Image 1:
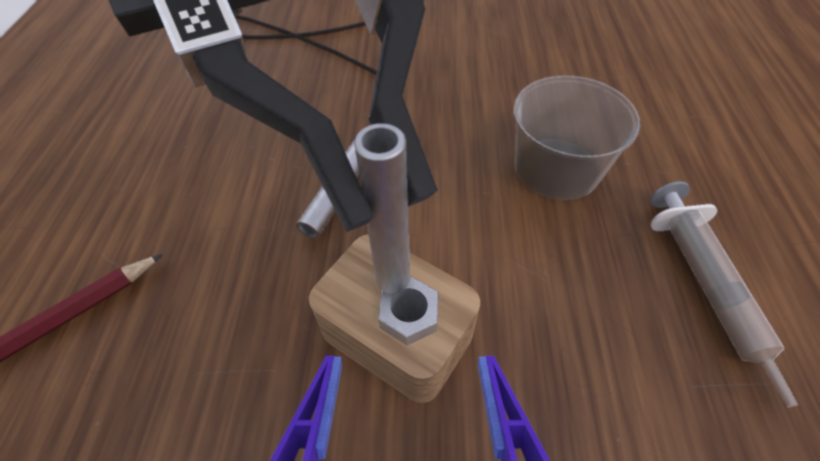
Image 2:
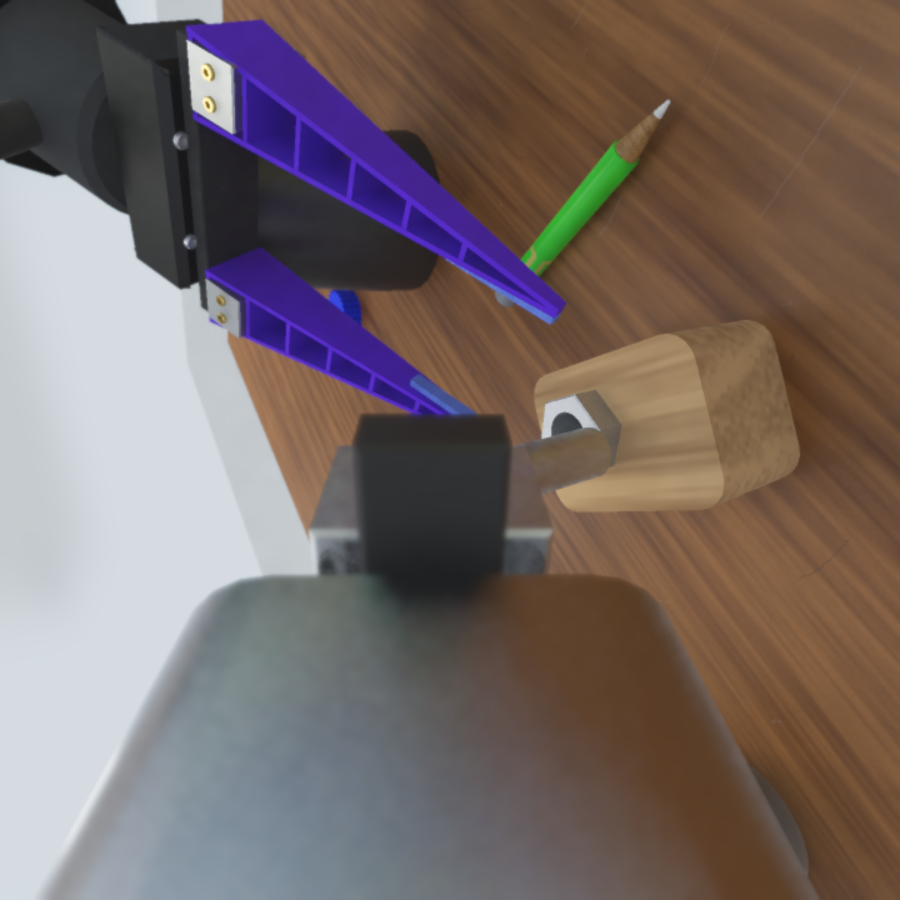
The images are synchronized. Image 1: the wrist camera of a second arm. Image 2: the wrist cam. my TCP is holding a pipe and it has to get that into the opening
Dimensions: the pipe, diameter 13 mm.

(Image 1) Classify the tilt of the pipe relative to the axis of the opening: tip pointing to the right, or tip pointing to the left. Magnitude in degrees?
0°

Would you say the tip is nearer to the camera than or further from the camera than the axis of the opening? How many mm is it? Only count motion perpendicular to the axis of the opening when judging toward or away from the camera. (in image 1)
further, 10 mm
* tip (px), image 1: (392, 278)
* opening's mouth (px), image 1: (408, 304)
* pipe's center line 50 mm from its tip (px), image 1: (384, 191)
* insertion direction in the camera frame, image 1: [0.02, 0.58, 0.81]
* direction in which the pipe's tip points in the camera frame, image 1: [0.02, 0.58, 0.82]
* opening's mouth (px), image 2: (567, 436)
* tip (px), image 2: (591, 452)
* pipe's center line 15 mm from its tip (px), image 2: (546, 464)
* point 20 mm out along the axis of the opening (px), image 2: (509, 452)
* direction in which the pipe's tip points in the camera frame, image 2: [0.85, -0.21, 0.48]
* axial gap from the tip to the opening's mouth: 2 mm
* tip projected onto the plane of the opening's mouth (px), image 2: (598, 450)
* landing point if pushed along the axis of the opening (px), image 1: (393, 281)

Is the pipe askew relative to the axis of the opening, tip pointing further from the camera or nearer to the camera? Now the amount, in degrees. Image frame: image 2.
0°
